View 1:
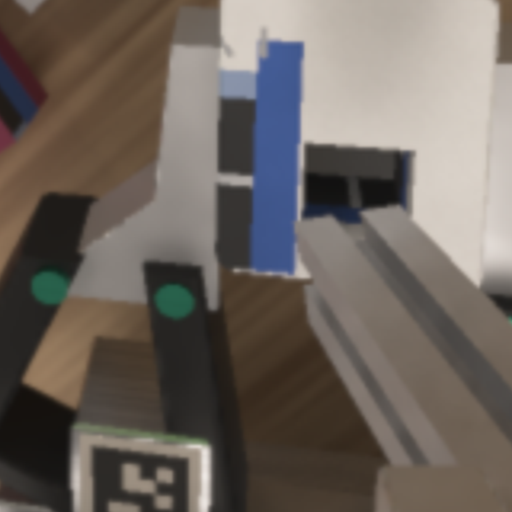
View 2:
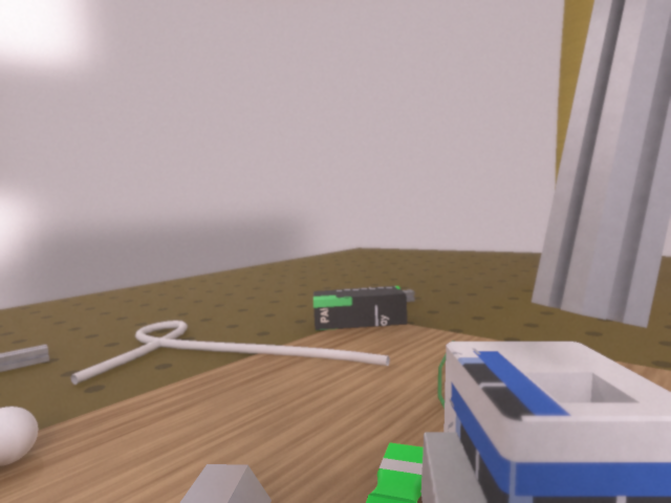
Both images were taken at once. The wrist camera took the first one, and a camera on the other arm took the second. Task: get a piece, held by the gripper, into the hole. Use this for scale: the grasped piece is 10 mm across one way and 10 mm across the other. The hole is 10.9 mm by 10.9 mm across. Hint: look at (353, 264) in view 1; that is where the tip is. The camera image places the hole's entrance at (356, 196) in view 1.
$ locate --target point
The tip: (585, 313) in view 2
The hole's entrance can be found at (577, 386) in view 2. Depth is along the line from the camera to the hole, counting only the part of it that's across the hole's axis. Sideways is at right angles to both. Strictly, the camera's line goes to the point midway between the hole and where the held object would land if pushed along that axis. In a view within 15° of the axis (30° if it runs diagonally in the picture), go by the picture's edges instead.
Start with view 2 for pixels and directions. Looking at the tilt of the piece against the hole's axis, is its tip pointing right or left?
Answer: left

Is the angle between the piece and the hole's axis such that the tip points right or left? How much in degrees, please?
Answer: left, 7°

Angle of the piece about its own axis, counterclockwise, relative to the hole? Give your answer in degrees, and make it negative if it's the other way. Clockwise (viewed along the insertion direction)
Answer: 10

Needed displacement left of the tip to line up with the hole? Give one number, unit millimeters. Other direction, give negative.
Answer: 0

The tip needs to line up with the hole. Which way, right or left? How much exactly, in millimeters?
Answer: 0 mm

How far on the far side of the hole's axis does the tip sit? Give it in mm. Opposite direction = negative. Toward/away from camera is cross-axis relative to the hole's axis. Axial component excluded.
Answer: -2

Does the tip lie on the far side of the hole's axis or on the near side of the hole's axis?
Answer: near side

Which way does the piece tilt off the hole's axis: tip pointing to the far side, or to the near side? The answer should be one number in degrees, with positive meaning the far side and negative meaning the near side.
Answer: -10
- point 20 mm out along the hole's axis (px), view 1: (369, 283)
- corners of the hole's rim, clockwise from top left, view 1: (304, 142), (415, 150), (410, 251), (300, 241)
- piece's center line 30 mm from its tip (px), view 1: (465, 413)
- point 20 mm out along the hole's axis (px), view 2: (585, 251)
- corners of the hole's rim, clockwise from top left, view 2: (524, 372), (592, 372), (640, 402), (559, 402)
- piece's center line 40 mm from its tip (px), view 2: (644, 32)
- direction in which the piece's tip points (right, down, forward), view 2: [-0.20, 0.98, 0.01]
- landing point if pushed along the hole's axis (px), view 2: (580, 392)
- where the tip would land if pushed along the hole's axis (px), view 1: (347, 216)

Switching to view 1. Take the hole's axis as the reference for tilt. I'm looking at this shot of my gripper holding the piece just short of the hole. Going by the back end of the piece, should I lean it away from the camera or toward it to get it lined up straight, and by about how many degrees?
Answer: Away from the camera, 3°

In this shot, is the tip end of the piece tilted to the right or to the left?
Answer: It's tilted to the left.

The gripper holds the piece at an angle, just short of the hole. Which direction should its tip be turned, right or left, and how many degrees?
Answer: Right, 12 degrees
